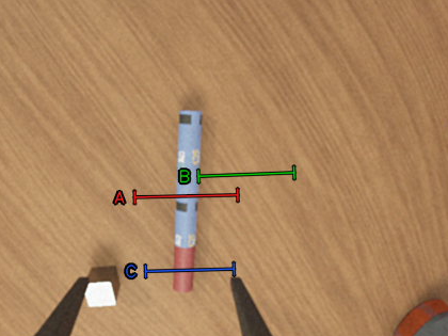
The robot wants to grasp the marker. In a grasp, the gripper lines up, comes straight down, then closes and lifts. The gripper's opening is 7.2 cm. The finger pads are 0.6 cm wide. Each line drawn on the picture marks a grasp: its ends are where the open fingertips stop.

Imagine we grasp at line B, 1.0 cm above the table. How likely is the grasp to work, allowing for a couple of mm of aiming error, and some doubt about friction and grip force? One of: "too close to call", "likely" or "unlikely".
unlikely
